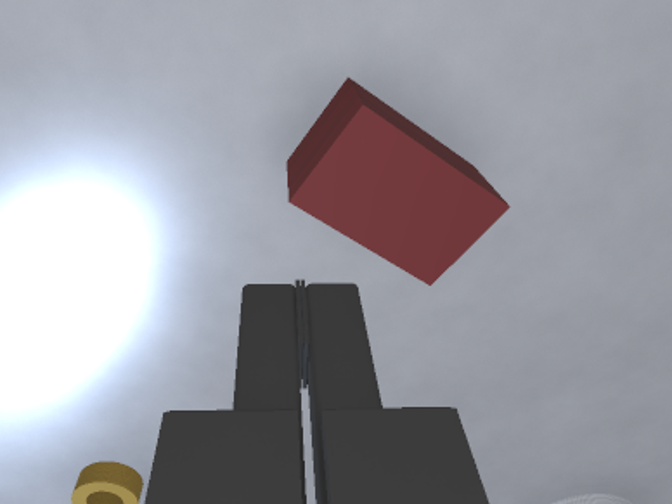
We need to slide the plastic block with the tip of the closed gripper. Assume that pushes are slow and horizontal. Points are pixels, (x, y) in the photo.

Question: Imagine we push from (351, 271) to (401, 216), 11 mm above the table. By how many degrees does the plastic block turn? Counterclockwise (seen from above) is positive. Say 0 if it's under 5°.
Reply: 25
